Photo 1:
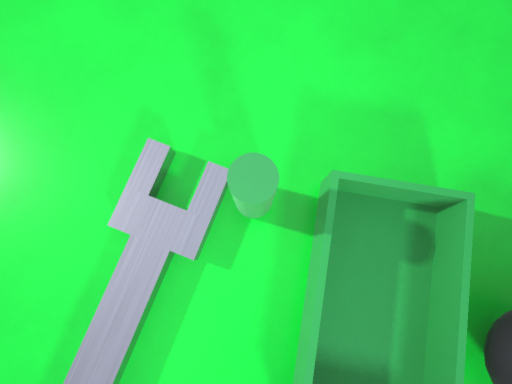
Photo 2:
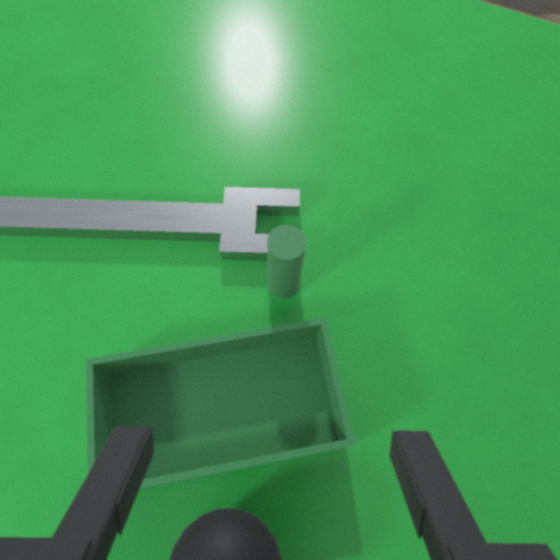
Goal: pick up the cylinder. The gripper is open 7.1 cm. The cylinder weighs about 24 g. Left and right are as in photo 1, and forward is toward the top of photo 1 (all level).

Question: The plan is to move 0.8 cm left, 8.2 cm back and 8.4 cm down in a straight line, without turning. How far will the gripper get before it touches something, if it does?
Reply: All the way
